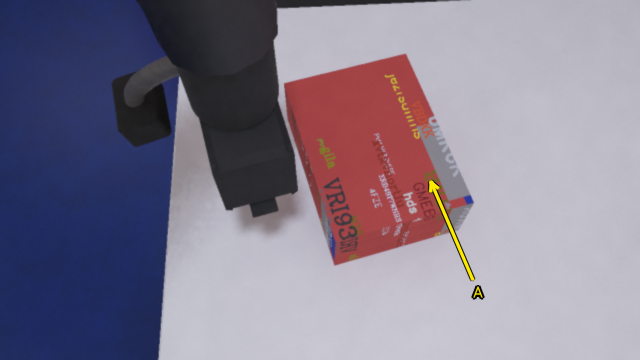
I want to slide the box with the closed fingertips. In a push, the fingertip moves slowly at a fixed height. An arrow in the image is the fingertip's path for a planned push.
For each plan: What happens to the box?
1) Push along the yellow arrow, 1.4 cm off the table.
It slides, and turns counterclockwise by about 20° (seen from above).
